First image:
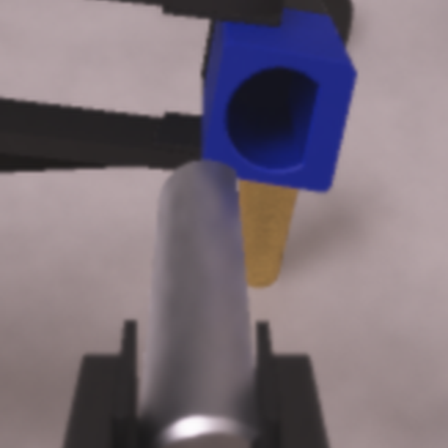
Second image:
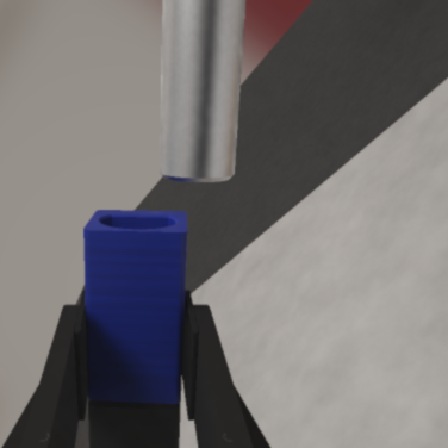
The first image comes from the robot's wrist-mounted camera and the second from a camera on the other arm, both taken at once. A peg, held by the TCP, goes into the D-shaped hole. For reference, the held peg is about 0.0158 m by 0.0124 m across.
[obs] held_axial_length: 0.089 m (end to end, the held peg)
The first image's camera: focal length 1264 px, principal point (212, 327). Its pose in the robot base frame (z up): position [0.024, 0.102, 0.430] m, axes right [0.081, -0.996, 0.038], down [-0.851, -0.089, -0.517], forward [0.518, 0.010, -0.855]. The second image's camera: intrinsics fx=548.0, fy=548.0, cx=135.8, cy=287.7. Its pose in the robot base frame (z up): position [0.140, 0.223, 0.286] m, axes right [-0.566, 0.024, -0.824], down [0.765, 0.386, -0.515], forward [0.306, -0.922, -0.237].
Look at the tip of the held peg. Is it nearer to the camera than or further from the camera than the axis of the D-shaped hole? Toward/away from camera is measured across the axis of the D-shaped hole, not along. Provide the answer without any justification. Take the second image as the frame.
nearer
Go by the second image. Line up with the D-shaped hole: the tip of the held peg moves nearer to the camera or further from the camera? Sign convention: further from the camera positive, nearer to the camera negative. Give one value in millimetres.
10.8
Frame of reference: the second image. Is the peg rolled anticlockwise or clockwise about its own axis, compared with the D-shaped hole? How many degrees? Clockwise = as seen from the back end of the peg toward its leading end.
4° anticlockwise
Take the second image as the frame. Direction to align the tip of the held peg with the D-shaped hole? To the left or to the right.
left
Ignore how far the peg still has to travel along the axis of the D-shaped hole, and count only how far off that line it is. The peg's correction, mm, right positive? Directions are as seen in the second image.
-12.8 mm
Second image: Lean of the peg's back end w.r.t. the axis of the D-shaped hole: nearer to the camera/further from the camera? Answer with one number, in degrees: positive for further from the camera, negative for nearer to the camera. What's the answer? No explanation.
0
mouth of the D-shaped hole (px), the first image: (278, 120)
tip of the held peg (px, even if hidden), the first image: (205, 203)
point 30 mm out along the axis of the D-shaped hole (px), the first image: (290, 174)
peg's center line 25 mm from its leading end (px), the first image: (206, 258)
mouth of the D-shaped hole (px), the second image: (138, 220)
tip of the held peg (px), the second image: (196, 177)
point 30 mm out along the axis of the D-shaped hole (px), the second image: (139, 86)
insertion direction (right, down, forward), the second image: [-0.01, 0.94, 0.33]
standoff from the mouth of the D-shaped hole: 11.7 mm
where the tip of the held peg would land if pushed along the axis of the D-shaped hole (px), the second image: (194, 231)
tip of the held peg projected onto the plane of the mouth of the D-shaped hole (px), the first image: (205, 181)
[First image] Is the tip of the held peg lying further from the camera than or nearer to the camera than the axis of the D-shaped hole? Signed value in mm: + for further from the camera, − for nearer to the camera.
9.5
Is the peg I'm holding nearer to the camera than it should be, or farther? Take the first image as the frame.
It's farther than it should be.
